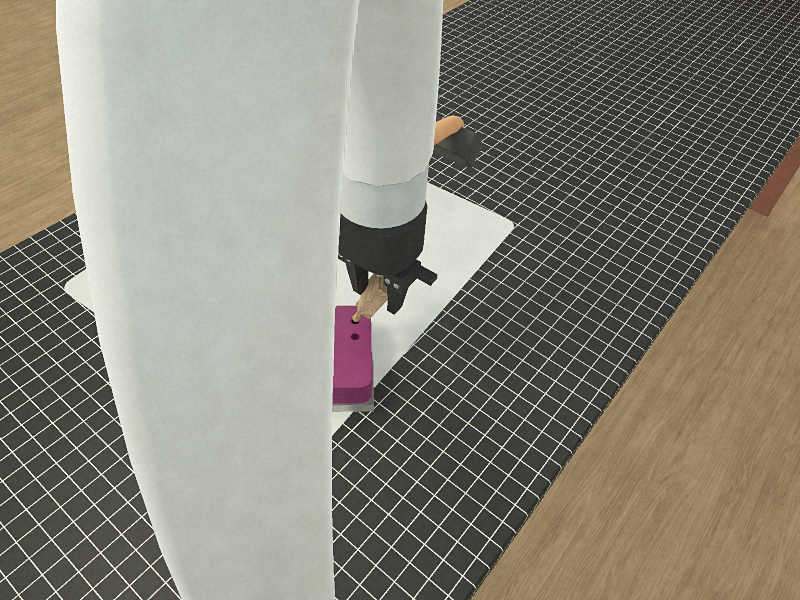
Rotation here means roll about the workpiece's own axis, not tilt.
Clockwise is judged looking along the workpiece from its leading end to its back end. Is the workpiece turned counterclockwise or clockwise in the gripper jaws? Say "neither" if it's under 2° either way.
clockwise
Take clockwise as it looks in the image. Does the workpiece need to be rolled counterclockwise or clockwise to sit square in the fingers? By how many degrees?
clockwise, 31.7°
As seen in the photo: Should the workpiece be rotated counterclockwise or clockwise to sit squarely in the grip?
clockwise
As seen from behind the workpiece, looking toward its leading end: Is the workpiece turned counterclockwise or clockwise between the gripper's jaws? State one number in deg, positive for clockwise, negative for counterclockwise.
-31.7
